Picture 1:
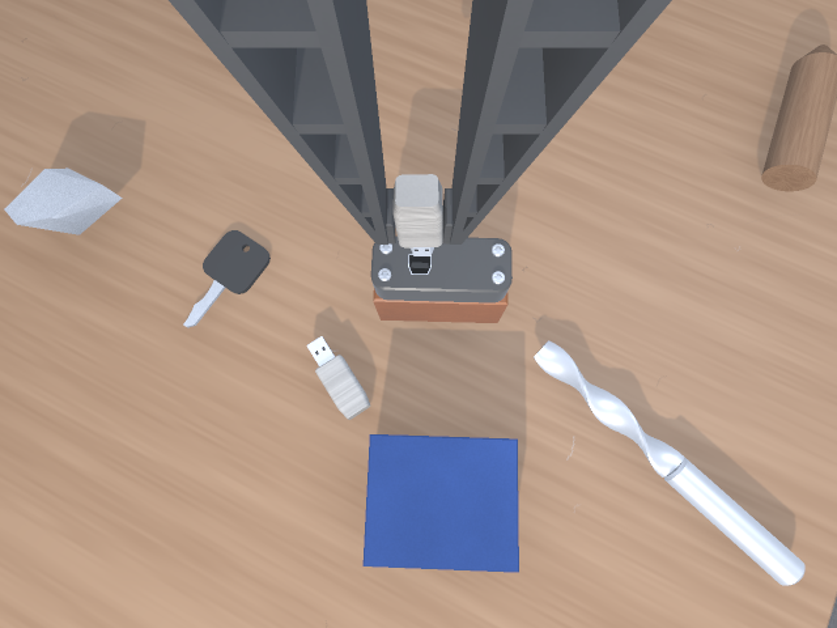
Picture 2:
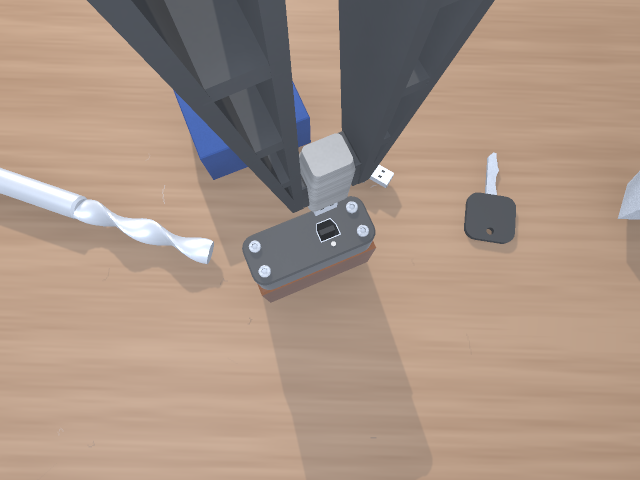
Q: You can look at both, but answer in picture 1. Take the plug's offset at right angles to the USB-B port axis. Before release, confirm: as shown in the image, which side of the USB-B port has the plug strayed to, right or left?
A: Right
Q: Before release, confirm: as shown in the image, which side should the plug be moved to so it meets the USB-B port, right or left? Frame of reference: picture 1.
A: Left
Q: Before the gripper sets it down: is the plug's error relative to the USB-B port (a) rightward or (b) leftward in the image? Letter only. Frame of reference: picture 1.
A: a
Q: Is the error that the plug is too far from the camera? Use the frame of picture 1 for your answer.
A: No
